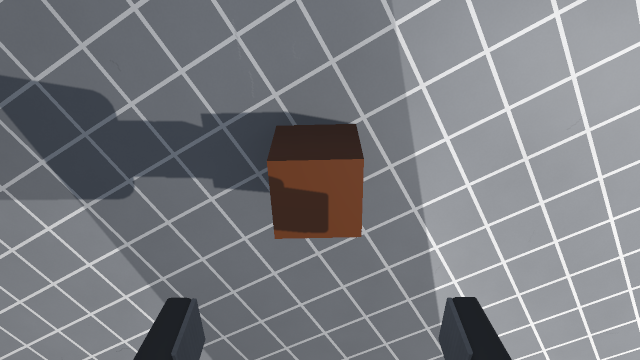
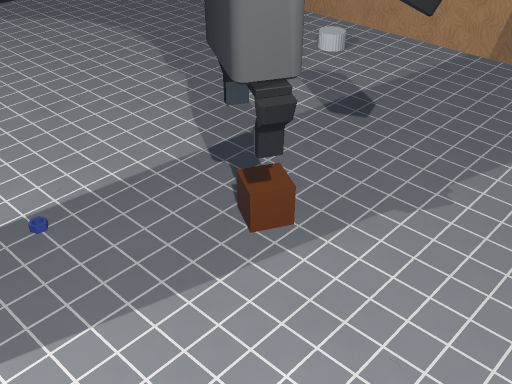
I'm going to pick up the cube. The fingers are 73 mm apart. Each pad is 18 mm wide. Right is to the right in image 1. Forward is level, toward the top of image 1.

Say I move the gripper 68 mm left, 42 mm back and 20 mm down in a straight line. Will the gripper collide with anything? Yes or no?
No
